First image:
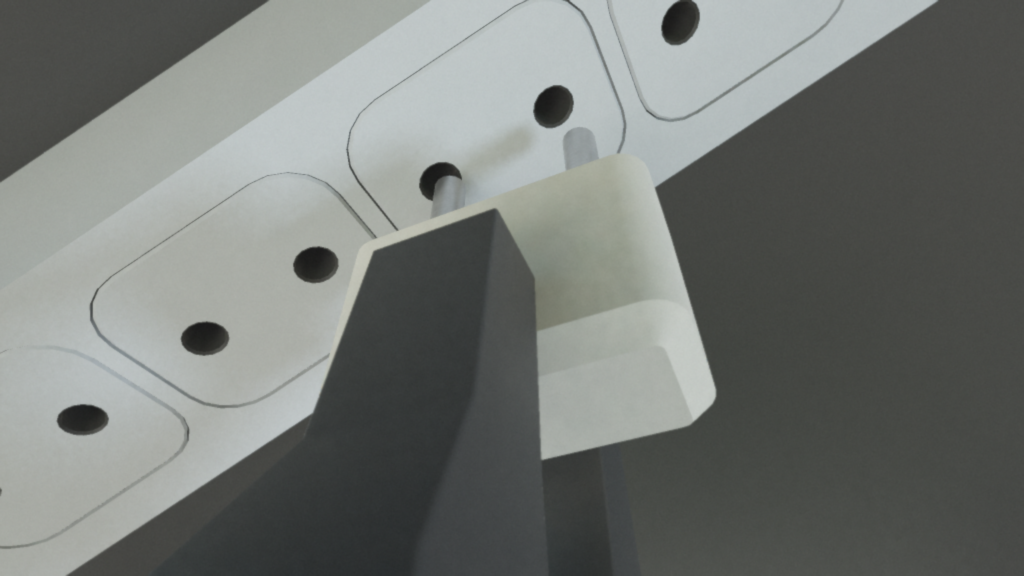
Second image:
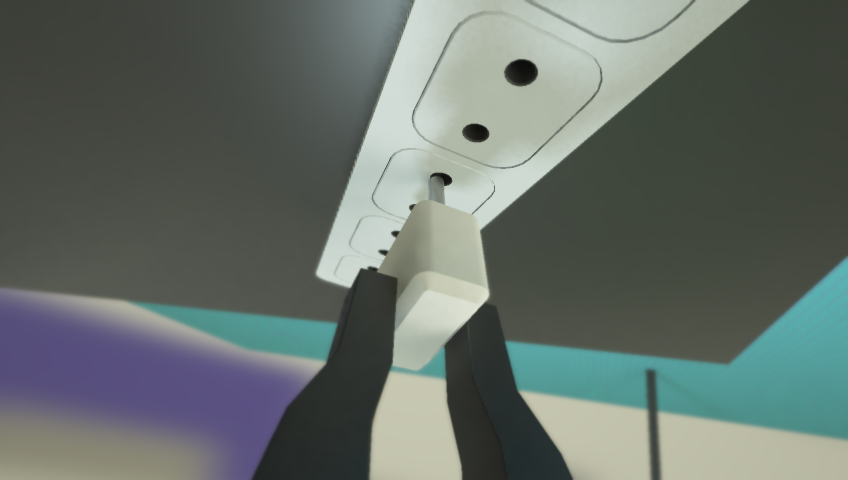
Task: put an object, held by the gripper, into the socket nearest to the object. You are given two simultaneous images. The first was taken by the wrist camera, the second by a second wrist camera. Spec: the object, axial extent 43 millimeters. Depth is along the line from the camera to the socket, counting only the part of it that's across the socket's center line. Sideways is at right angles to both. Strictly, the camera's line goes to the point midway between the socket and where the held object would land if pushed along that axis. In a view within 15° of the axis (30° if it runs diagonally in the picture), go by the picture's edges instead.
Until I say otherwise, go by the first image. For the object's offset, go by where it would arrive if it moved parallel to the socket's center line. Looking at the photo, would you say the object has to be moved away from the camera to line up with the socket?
No
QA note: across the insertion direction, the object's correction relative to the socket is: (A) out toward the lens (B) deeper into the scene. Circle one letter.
A
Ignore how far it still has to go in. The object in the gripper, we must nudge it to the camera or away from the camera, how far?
To the camera, 1.4 mm.
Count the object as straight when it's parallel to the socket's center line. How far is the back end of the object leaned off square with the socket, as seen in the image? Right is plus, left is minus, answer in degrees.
-20°
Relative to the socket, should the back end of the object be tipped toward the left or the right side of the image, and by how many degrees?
Toward the right side, 20 degrees
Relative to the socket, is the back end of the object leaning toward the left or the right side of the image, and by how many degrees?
Toward the left side, 20 degrees
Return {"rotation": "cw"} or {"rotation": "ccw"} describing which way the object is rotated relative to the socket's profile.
{"rotation": "cw"}
